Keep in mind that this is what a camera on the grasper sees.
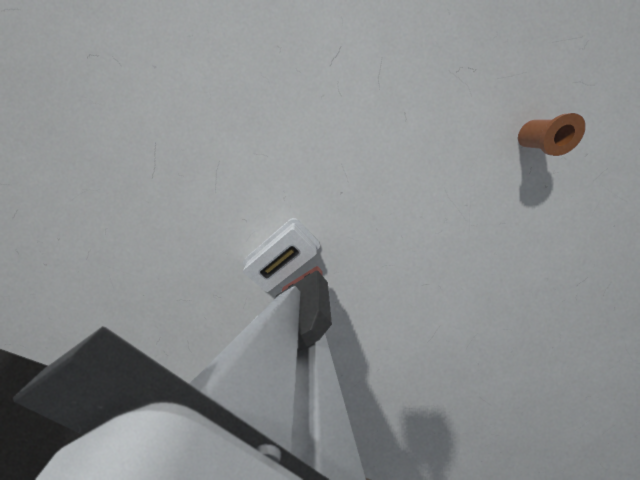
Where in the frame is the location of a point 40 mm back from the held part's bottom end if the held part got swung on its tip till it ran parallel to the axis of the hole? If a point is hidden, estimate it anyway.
(298, 340)
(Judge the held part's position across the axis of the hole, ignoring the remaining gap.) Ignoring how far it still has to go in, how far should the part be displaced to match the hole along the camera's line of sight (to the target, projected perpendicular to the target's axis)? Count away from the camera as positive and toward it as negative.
-6.9 mm
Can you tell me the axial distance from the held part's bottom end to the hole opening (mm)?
2.6 mm
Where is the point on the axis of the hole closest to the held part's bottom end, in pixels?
(278, 265)
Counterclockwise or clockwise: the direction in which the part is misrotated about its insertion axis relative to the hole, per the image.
clockwise
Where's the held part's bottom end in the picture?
(302, 279)
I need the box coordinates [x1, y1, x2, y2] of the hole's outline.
[260, 245, 298, 278]
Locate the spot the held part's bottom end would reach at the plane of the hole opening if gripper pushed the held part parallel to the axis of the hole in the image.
(302, 277)
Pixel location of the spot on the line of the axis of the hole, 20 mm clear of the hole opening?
(273, 285)
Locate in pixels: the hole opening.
(279, 262)
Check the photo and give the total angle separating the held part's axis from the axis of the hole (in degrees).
0 degrees
